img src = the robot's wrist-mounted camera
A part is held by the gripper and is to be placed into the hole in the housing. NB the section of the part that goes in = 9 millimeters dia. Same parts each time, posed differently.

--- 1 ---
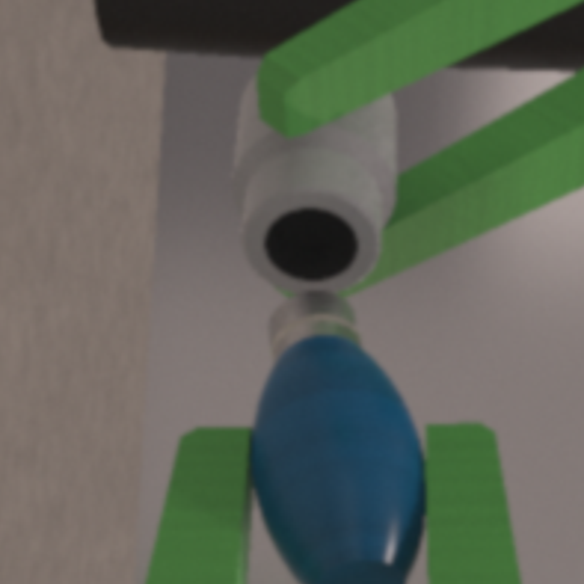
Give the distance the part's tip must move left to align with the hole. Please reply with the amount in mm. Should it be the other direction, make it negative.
0.5

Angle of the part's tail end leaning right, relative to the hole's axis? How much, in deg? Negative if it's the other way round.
9

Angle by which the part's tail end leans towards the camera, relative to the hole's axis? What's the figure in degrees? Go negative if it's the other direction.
-1
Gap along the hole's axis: 7.0 mm

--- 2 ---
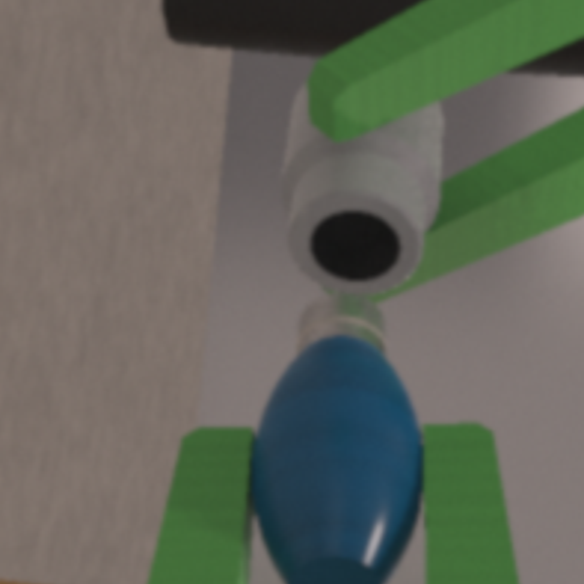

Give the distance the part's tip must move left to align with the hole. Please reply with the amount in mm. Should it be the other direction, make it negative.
-0.5

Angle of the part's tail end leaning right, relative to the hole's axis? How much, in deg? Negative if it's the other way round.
3
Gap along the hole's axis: 10.7 mm

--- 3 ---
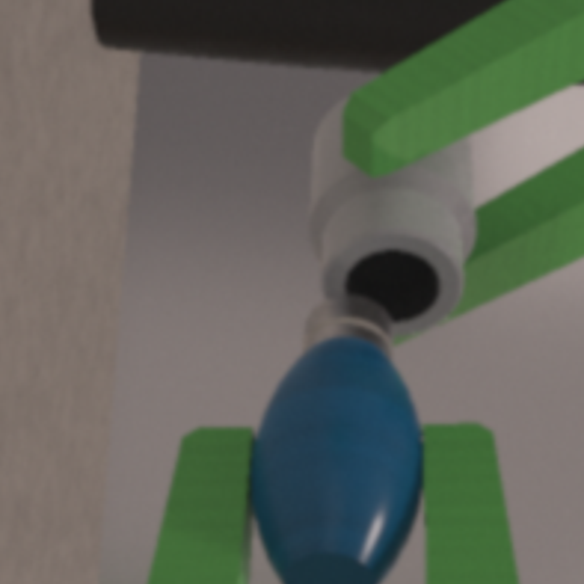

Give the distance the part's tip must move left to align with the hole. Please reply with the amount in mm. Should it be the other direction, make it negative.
-4.3

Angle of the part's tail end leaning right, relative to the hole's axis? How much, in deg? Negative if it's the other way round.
-2

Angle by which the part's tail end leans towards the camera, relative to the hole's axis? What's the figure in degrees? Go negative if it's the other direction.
1
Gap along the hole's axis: 1.2 mm
